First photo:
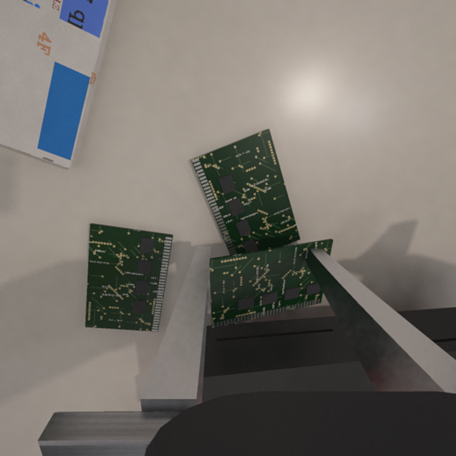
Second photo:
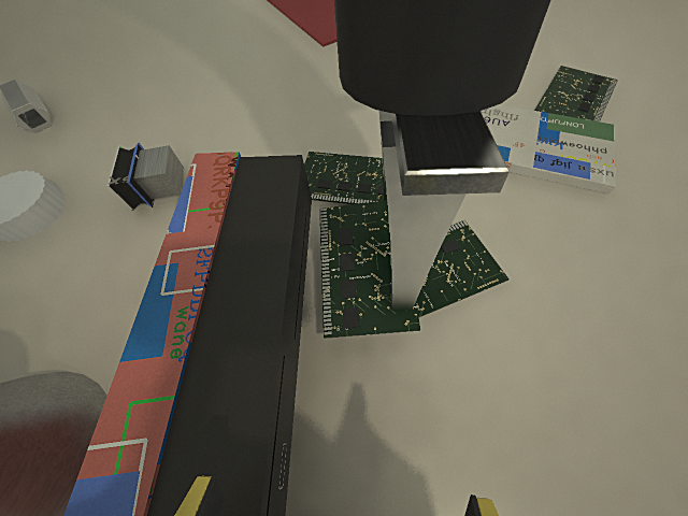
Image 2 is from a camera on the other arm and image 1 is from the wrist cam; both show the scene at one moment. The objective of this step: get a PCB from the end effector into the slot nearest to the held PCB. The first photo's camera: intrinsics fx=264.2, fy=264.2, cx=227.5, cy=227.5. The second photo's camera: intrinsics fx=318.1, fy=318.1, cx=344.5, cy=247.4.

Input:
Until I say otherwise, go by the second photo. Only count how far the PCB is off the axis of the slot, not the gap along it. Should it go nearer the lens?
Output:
Yes
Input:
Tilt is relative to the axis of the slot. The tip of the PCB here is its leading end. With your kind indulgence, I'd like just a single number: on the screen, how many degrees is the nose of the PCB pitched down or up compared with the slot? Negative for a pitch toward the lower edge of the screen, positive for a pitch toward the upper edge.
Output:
-5°
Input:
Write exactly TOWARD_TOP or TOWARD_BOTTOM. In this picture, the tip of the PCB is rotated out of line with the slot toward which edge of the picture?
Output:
TOWARD_BOTTOM
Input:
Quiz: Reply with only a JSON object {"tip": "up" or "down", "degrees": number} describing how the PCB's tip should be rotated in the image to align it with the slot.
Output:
{"tip": "up", "degrees": 5}
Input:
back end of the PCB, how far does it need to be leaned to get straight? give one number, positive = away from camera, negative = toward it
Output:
+3°
